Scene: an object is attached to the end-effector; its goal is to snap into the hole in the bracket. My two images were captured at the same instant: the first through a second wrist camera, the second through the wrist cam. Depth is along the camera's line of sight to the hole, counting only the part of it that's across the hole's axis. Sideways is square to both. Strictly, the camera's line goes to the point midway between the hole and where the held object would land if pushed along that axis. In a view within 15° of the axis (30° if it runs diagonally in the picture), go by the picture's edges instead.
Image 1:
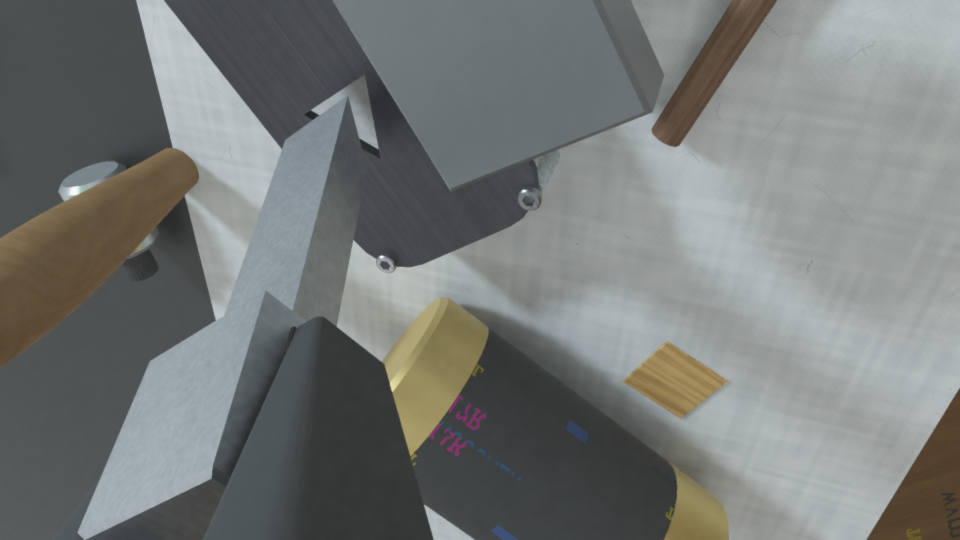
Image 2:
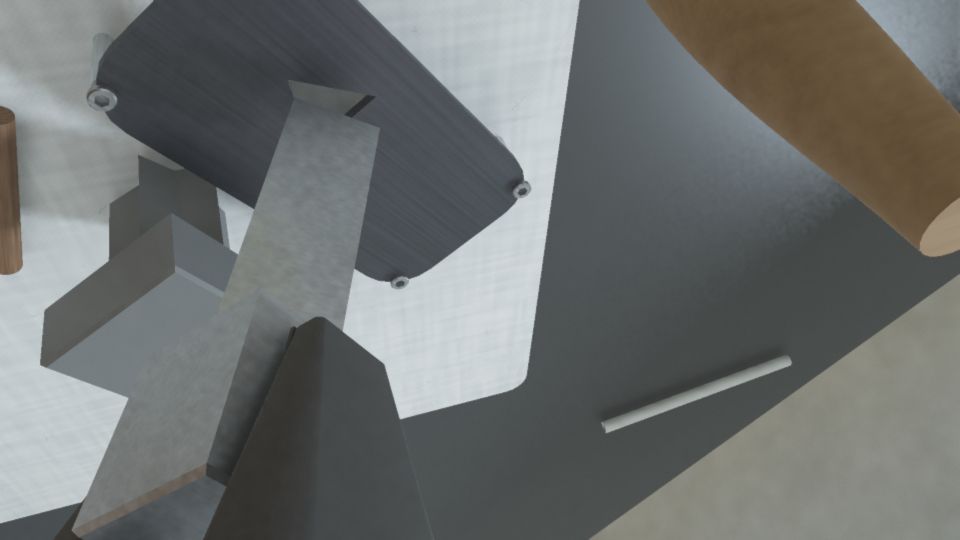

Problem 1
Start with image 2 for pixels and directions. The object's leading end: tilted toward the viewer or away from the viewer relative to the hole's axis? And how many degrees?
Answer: 8° away
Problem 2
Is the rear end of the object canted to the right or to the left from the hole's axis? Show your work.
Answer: Leading end at [331, 131]
50 mm back along its center line: [296, 259]
If it were straight, that would be at [372, 268]
The difference has a component of 68.9 px to the left
At about 4.69 px/mm, that's 68.9 / 4.69 = 14.7 mm
Its rear end leans asin(14.7 / 50) = 17° that way, so its leading end points to the right
=> Left
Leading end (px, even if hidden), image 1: [334, 133]
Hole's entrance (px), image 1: [349, 117]
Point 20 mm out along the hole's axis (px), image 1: [314, 150]
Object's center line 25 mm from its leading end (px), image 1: [318, 191]
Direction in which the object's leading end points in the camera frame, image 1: [0.00, -0.68, 0.73]
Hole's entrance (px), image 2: [325, 110]
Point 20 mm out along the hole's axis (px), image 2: [339, 156]
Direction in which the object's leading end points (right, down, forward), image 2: [0.00, -0.68, 0.73]
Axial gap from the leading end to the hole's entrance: 9.8 mm
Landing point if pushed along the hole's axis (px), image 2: [324, 109]
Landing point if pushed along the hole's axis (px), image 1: [350, 118]
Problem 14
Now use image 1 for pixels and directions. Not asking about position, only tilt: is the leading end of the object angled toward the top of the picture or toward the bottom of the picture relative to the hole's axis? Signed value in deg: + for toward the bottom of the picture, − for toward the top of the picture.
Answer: -17
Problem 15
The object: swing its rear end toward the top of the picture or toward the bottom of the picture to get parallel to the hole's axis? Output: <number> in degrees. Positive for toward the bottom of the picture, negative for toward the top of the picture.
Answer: -17
